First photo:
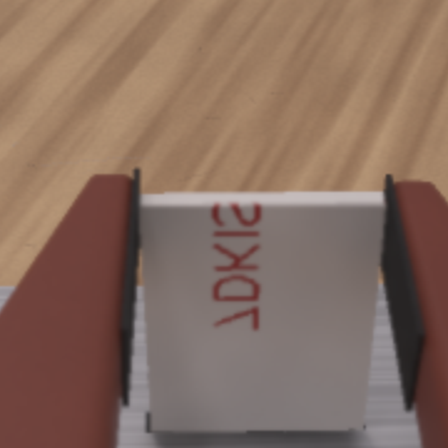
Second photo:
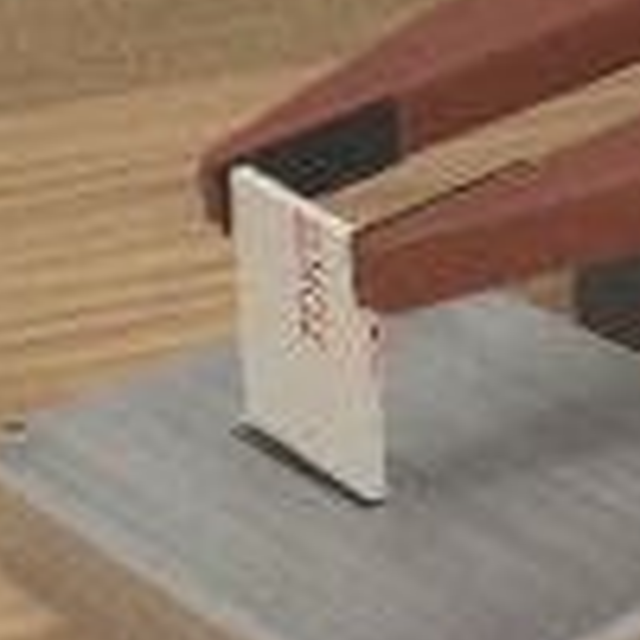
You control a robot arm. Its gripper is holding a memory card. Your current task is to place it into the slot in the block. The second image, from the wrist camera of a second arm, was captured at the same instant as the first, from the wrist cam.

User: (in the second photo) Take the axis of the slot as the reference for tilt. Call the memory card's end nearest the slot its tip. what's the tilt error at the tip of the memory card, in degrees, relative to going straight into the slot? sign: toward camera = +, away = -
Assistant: -2°

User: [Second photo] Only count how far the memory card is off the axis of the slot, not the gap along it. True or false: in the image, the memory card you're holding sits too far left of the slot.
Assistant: False

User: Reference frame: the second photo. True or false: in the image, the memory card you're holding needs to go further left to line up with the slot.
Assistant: True

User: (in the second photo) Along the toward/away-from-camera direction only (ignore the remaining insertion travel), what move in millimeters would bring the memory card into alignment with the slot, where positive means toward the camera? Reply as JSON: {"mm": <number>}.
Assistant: {"mm": 1}

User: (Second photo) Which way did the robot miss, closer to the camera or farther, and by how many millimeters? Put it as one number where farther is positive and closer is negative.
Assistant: +1 mm

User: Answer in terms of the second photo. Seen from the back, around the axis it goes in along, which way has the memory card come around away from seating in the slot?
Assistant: Clockwise
